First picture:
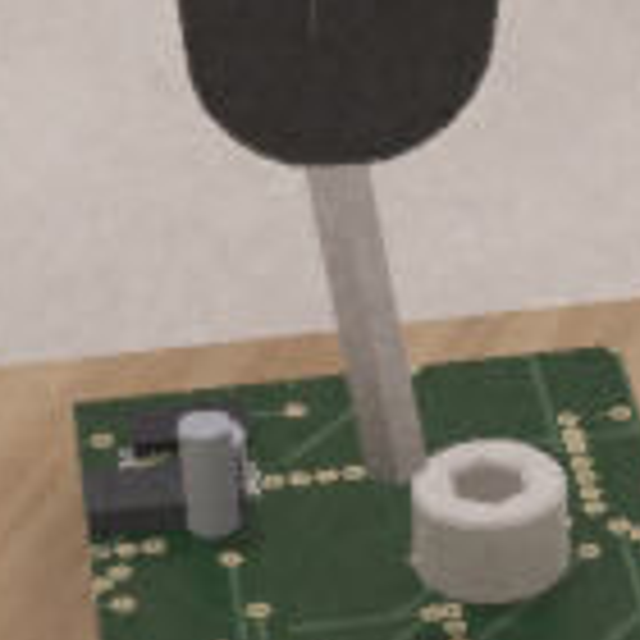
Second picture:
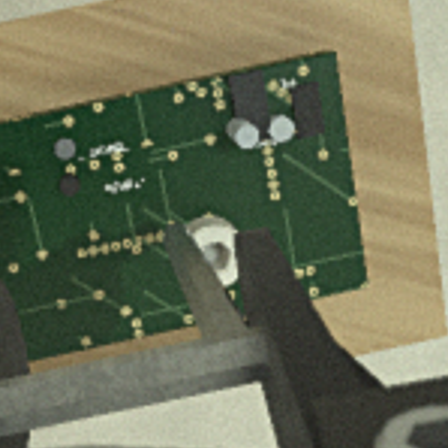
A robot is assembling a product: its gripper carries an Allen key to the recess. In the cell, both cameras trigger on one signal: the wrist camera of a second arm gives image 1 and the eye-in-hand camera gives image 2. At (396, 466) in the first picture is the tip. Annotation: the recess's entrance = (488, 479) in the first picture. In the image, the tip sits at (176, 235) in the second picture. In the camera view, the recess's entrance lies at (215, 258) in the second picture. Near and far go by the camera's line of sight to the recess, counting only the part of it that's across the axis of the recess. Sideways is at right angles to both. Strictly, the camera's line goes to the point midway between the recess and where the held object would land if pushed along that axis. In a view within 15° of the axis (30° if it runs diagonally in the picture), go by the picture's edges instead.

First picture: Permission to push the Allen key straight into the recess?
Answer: No. Tilt the Allen key's back end 7° right, pivoting on its tip. Move the Allen key 6 mm right and 6 mm farther from the camera. Then guide it straight in.
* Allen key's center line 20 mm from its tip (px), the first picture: (343, 200)
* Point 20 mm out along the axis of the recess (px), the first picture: (476, 214)
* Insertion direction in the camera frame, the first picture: [0.03, 0.81, 0.59]
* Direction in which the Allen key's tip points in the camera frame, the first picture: [0.14, 0.78, 0.61]
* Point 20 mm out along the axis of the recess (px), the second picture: (239, 300)
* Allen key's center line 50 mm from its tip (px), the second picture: (219, 318)
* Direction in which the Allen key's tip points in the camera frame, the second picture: [-0.03, -0.15, 0.99]
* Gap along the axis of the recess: 6 mm
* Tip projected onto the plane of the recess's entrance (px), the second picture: (171, 226)
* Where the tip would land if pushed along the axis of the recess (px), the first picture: (401, 539)
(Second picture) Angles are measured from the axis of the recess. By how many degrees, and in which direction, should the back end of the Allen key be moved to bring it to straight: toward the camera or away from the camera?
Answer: 7°, away from the camera
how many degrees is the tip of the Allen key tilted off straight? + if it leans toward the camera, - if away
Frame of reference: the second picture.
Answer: -7°
